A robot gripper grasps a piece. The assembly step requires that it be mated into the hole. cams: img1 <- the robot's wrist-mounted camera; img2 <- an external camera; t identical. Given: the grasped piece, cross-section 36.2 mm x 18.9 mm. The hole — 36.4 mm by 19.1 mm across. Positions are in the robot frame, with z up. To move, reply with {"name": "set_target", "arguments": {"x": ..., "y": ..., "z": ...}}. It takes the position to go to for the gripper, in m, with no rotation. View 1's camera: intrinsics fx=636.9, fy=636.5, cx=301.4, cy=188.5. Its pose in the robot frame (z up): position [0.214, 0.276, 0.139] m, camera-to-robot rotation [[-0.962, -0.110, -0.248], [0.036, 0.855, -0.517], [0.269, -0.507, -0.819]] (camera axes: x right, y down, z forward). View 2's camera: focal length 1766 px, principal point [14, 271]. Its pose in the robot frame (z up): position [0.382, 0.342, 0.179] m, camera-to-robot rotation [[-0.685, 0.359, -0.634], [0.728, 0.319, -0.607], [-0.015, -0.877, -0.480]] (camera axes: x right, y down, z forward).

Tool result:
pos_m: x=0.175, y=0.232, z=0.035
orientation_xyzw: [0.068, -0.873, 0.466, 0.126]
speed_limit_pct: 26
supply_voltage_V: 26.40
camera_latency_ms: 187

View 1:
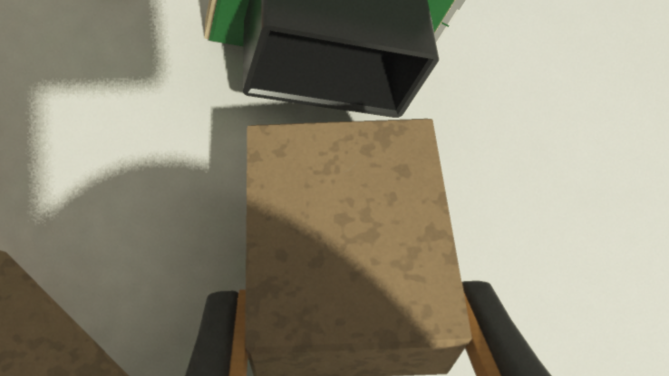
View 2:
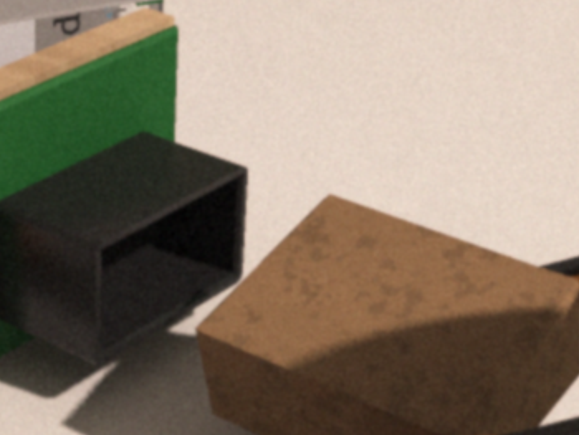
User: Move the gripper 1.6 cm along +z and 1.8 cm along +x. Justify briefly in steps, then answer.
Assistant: Now at x=0.175, y=0.232, z=0.035
Move by x=0.018, y=0.000, z=0.016
x: 0.175 + 0.018 = 0.193
y: 0.232 + 0.000 = 0.232
z: 0.035 + 0.016 = 0.051
So: {"name": "set_target", "arguments": {"x": 0.193, "y": 0.232, "z": 0.051}}
